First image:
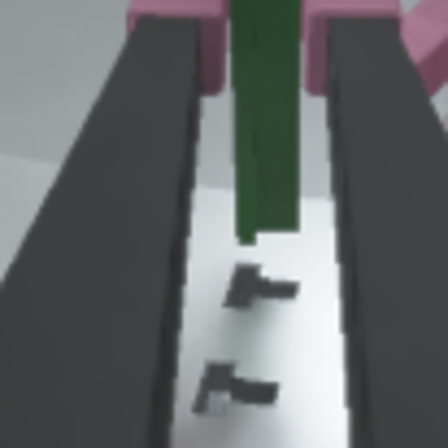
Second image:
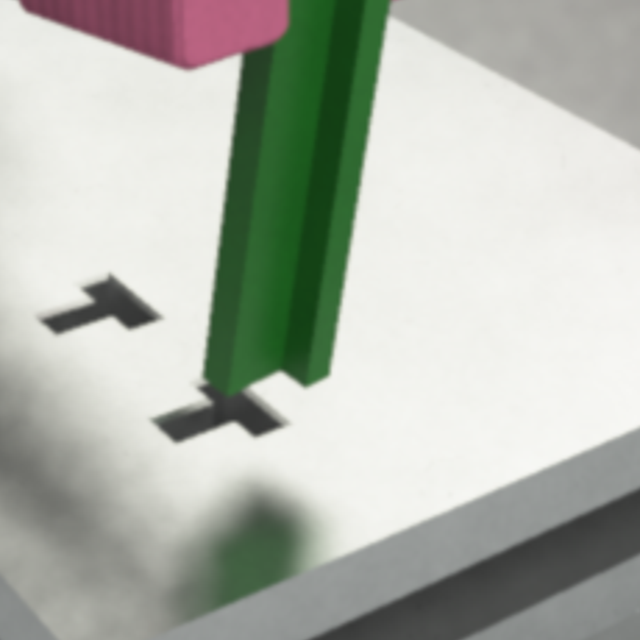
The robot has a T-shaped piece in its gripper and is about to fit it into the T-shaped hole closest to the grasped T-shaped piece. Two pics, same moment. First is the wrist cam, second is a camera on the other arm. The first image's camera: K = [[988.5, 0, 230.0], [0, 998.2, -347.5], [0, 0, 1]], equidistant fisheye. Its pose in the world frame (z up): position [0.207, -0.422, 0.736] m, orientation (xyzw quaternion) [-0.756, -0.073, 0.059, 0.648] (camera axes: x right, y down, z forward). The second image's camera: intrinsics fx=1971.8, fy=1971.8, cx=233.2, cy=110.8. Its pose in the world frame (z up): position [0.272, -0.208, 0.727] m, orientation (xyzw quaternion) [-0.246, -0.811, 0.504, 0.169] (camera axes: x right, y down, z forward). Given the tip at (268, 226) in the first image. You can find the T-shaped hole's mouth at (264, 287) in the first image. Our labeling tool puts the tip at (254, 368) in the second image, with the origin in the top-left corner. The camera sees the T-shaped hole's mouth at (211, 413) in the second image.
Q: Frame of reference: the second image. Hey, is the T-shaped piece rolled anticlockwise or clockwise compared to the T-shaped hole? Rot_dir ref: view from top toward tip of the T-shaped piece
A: Anticlockwise
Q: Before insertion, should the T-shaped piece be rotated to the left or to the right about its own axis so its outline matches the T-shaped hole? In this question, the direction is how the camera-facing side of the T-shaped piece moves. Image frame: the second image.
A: Left
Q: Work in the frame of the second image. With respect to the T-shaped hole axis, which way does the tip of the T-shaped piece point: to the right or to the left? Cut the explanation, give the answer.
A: Left
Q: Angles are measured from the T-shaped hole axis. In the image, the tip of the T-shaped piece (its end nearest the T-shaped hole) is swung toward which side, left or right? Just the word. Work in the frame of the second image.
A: left
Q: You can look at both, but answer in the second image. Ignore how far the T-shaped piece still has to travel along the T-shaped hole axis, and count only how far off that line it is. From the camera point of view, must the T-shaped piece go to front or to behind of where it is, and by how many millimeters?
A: To behind, 4.1 mm
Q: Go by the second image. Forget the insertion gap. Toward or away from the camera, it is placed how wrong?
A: Too much toward the camera
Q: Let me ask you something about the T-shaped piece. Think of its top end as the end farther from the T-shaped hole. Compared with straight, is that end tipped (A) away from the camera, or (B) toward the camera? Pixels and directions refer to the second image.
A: B
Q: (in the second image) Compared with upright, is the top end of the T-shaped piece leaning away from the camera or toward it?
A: toward
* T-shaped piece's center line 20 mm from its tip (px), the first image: (267, 106)
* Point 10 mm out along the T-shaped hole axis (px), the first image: (265, 236)
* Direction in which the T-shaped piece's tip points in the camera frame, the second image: [-0.11, 0.88, 0.47]
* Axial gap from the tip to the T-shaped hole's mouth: 7.2 mm
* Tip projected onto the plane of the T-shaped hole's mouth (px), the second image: (251, 443)
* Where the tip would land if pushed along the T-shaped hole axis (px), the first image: (267, 262)
